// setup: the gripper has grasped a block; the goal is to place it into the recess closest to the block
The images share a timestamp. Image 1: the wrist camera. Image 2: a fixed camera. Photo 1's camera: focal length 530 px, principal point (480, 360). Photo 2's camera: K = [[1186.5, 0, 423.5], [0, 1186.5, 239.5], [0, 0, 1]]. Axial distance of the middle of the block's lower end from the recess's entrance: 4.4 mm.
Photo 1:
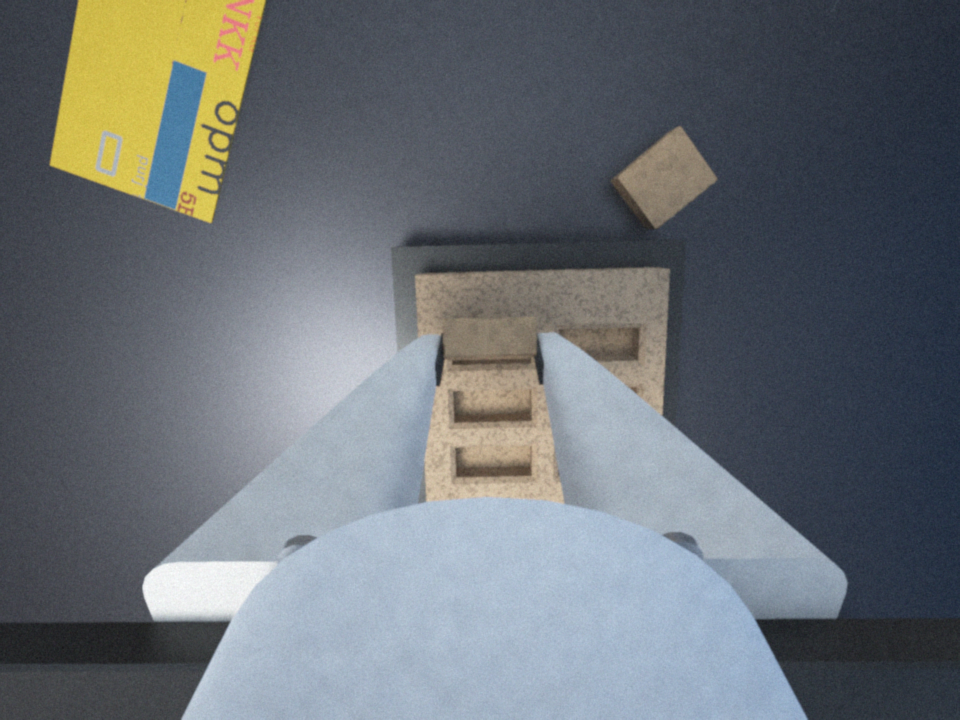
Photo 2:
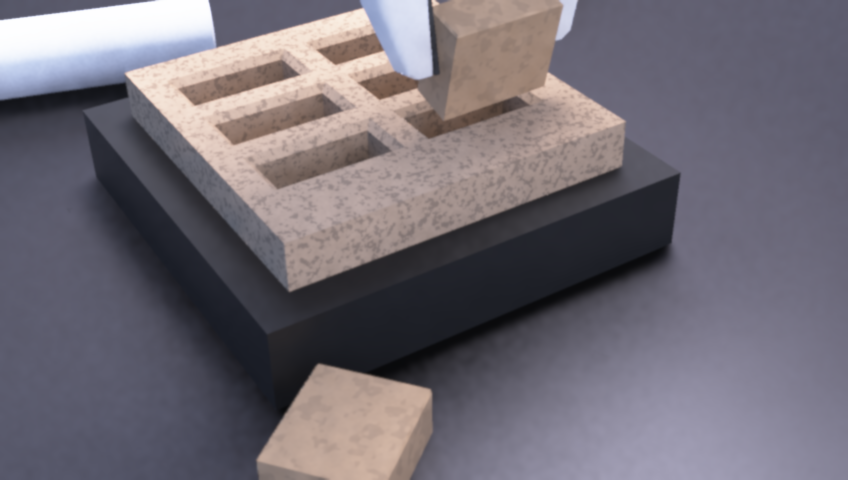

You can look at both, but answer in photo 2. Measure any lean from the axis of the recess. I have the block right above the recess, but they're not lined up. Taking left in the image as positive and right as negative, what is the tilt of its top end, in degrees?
-7°
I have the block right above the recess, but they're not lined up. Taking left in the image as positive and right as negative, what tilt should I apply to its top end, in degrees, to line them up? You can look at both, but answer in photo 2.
7°
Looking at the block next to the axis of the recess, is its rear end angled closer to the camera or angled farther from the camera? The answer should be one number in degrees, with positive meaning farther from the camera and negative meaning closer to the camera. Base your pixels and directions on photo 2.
-13
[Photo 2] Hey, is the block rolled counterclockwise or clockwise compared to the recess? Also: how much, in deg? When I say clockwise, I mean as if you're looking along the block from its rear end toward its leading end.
0 degrees
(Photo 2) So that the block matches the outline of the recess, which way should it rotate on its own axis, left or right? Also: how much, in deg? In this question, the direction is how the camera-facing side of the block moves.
0 degrees
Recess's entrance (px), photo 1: (491, 348)
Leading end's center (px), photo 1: (487, 343)
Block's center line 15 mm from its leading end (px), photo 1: (489, 338)
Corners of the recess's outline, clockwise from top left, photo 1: (450, 332), (531, 330), (532, 364), (451, 366)
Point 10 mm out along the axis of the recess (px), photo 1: (492, 355)
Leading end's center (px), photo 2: (481, 89)
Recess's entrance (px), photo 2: (468, 105)
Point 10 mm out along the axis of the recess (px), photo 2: (468, 60)
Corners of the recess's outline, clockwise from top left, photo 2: (403, 111), (503, 79), (532, 99), (430, 133)
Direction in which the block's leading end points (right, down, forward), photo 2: [-0.10, 0.66, 0.75]
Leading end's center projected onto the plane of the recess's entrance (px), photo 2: (480, 109)
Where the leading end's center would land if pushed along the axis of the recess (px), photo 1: (487, 340)
